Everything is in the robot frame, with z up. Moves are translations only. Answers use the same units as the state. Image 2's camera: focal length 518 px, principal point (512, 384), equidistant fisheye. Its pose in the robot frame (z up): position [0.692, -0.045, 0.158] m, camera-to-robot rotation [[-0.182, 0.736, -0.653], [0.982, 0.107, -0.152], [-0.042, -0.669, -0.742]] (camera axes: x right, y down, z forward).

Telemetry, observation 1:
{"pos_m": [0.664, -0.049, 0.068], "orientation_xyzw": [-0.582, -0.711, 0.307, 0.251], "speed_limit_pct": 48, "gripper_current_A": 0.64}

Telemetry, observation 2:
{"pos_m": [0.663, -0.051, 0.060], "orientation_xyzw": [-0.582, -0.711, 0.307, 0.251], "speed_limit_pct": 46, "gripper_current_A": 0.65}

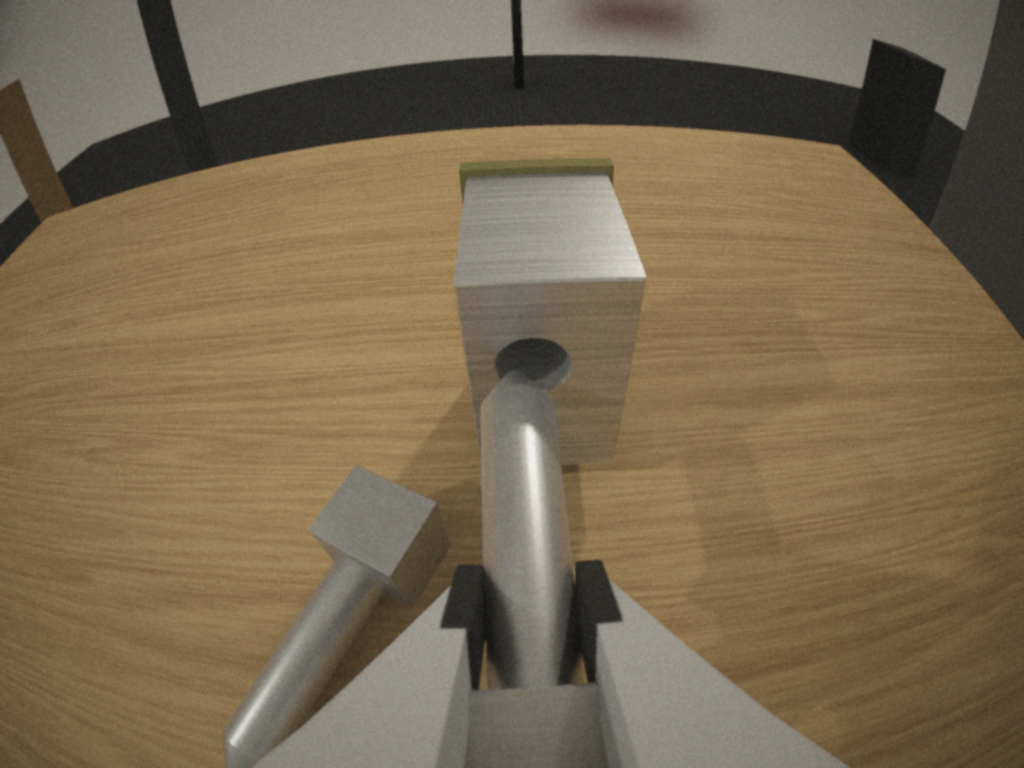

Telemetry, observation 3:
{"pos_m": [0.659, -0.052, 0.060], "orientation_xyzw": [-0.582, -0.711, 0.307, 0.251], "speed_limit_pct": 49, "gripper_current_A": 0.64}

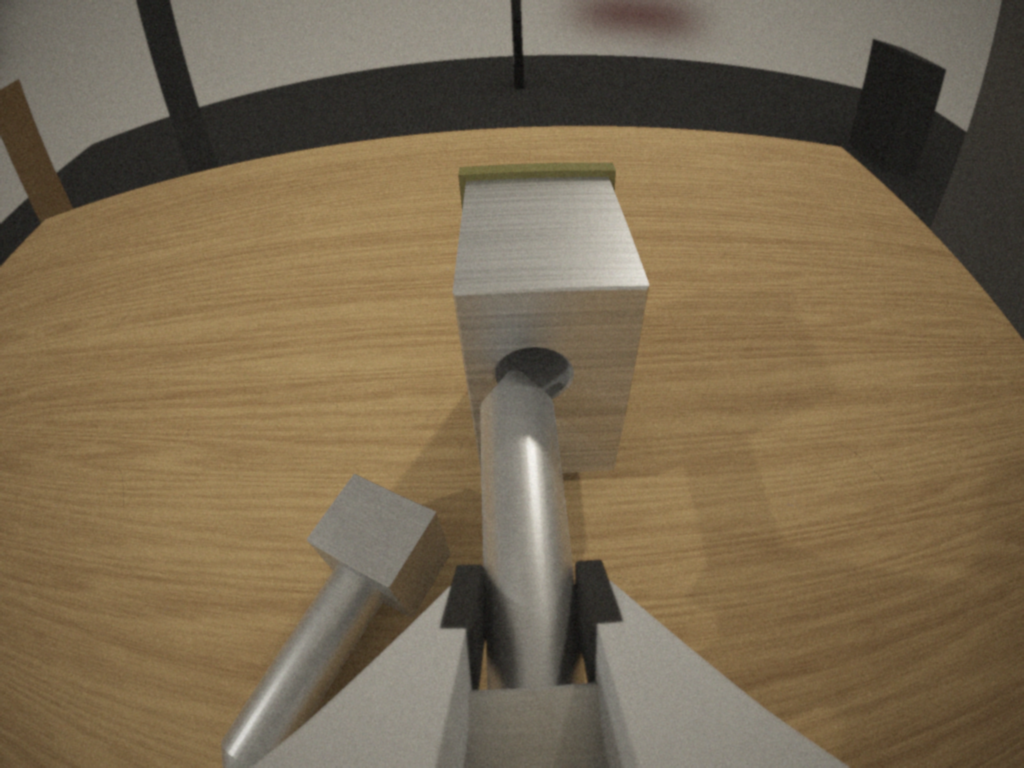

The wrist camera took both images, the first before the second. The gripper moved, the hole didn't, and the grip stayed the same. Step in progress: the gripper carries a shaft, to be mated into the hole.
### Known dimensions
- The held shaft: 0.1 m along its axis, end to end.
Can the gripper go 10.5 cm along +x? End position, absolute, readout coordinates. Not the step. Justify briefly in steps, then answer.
Now at [0.659, -0.052, 0.060]
Move by [0.105, 0.000, 0.000]
x: 0.659 + 0.105 = 0.764
y: -0.052 + 0.000 = -0.052
z: 0.060 + 0.000 = 0.060
Answer: [0.764, -0.052, 0.060]
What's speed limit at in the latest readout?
49%
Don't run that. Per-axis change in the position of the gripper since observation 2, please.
[-0.004, -0.001, 0.000]
